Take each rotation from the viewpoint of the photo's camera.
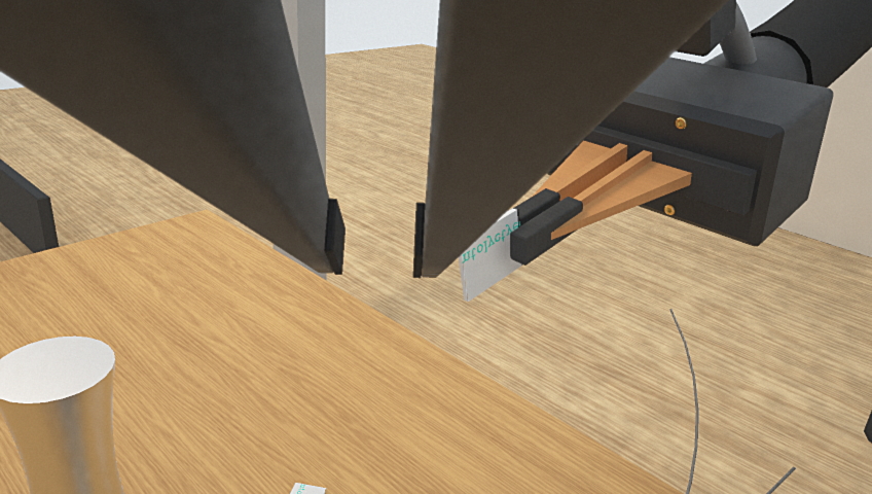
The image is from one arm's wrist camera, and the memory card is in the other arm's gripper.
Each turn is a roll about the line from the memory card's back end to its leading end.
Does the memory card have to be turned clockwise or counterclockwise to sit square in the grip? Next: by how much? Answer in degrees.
6° clockwise
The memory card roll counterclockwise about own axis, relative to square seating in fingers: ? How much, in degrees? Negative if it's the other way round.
6
